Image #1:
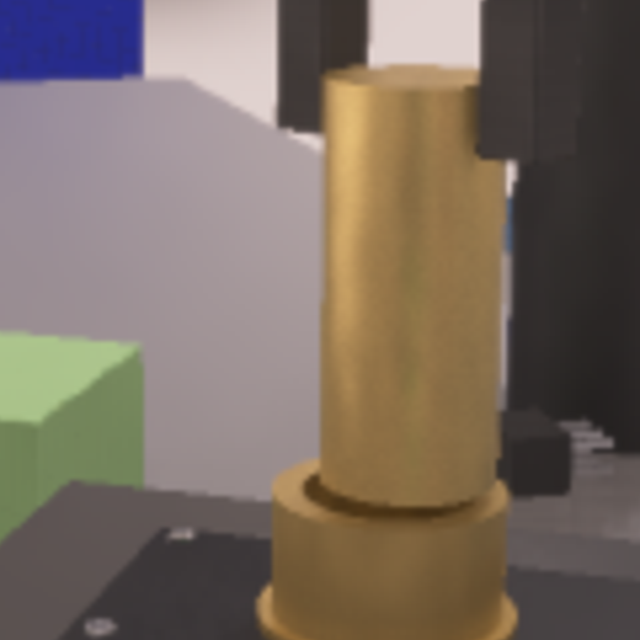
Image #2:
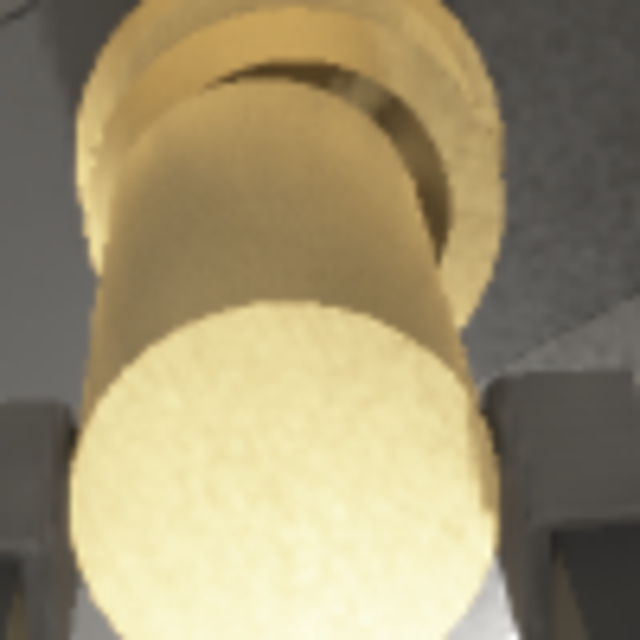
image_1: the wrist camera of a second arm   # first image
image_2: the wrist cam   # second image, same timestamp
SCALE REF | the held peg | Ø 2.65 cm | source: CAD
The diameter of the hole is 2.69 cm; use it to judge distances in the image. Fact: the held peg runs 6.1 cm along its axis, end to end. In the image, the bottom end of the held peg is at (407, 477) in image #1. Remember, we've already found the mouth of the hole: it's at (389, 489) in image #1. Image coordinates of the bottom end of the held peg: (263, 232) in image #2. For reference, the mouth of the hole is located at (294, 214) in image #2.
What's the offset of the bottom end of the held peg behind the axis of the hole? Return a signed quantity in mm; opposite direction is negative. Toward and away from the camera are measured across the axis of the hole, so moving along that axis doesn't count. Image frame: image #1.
-1.1
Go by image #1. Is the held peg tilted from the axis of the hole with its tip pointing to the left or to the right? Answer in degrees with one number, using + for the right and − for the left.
0
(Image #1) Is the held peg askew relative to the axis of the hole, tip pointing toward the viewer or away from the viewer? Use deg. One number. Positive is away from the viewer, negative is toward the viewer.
0
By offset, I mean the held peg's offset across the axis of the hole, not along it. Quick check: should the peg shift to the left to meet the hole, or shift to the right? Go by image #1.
It should shift to the left.
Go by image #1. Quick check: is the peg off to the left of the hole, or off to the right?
It's off to the right.
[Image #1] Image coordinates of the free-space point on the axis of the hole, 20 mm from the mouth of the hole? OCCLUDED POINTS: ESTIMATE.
(392, 362)
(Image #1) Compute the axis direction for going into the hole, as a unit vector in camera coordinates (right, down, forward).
[0.00, 0.97, 0.25]
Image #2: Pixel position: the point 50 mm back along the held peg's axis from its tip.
(280, 446)
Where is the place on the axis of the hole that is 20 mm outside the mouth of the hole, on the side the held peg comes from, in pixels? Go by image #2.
(301, 284)
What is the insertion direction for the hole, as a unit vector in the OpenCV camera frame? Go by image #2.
[-0.01, -0.34, 0.94]
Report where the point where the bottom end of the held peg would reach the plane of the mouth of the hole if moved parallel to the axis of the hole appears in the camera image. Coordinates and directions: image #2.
(262, 224)
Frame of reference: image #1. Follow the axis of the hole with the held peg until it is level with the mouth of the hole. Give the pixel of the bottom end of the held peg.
(406, 492)
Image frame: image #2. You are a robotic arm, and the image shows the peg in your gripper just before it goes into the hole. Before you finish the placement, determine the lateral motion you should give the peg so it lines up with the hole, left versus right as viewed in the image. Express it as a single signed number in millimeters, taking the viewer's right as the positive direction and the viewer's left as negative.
+2.8 mm
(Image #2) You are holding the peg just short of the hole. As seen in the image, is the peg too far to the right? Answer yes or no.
No
